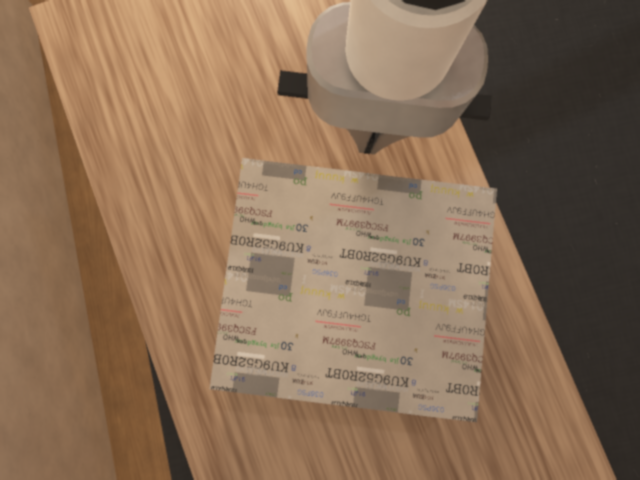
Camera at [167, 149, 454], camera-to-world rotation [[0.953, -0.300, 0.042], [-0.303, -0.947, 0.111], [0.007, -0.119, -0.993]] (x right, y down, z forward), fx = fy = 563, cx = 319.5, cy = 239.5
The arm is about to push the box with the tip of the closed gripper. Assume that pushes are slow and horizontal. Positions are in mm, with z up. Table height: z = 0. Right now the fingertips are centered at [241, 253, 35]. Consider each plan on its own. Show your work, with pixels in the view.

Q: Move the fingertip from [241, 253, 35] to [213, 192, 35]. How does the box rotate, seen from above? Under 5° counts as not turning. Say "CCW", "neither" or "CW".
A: Center of mass: [353, 288]
Path: [367, 146] to [357, 233]
Looking along the push, its line passes 1 mm right of the center of mass.
That leaves almost no lever to turn it.
Answer: neither

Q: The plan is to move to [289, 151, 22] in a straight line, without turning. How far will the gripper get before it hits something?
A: Path of the gripper's tip: [367, 146] to [465, 256]
Height above the table: 35 mm to 22 mm
After 31 mm, a finger hits the box at [415, 179].
Answer: About 31 mm

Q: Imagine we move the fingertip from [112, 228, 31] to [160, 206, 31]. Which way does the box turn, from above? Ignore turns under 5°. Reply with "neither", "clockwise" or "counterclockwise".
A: Center of mass: [353, 288]
Path: [215, 229] to [284, 237]
Looking along the push, its line passes 32 mm left of the center of mass.
Pushing on the left turns it clockwise.
Answer: clockwise

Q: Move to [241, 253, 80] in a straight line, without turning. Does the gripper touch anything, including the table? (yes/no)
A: Path of the gripper's tip: [367, 146] to [373, 127]
Height above the table: 35 mm to 80 mm
Nothing is in the way.
Answer: no

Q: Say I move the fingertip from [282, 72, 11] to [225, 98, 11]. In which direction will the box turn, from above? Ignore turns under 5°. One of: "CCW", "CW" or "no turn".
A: Center of mass: [353, 288]
Path: [487, 356] to [406, 346]
Looking along the push, its line passes 39 mm left of the center of mass.
Pushing on the left turns it clockwise.
Answer: CW

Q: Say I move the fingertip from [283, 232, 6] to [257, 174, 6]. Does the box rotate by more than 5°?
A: Center of mass: [353, 288]
Path: [420, 166] to [413, 242]
Looking along the push, its line passes 45 mm left of the center of mass.
Pushing on the left turns it clockwise.
Answer: Yes

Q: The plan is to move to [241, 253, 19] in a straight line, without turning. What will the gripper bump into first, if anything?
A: Path of the gripper's tip: [367, 146] to [365, 152]
Height above the table: 35 mm to 19 mm
Nothing is in the way.
Answer: Nothing

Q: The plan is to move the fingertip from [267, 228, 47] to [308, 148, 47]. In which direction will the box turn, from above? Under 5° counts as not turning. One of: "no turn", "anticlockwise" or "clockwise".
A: Center of mass: [353, 288]
Path: [413, 163] to [501, 249]
Looking along the push, its line passes 96 mm left of the center of mass.
Pushing on the left turns it clockwise.
Answer: clockwise
